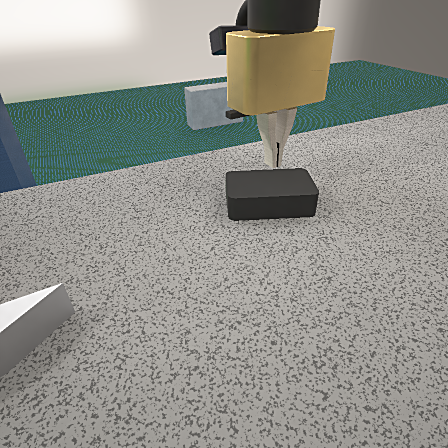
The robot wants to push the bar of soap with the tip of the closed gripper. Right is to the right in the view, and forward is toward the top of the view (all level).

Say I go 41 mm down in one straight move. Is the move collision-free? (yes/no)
no
